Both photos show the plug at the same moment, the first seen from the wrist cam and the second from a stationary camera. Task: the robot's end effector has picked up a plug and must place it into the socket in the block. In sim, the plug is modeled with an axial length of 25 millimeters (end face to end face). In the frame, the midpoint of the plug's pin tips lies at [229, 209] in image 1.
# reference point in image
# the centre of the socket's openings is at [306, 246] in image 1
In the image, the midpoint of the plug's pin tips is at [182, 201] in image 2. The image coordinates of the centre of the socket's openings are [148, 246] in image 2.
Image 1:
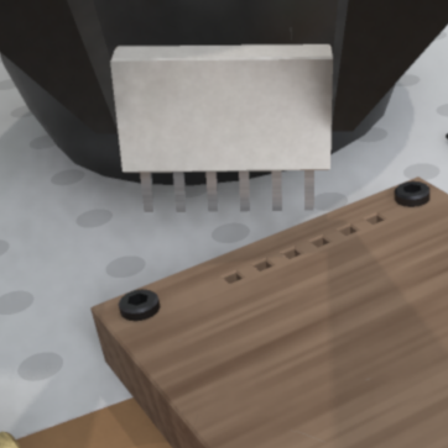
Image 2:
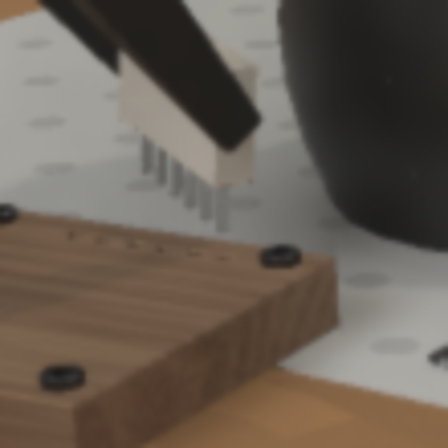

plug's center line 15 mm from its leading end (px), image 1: [225, 119]
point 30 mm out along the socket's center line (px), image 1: [287, 51]
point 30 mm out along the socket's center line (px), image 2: [134, 36]
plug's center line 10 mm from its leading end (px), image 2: [184, 135]
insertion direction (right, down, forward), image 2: [0.05, 0.94, 0.33]
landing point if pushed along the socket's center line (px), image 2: [183, 210]
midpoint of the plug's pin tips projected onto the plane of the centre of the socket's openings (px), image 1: [230, 217]
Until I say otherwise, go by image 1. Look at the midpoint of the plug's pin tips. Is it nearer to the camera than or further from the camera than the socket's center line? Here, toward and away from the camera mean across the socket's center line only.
further
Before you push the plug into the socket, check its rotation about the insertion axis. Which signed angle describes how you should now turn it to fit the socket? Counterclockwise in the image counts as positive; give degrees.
+30°
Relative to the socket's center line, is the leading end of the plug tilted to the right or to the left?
left
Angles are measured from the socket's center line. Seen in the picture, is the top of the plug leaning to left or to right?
right
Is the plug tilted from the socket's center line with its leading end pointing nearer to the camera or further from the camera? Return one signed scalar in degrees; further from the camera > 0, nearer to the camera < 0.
-3
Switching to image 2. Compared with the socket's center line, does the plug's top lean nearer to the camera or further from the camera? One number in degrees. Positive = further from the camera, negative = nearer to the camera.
-4
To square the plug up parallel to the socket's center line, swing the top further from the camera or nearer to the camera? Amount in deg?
4 degrees further
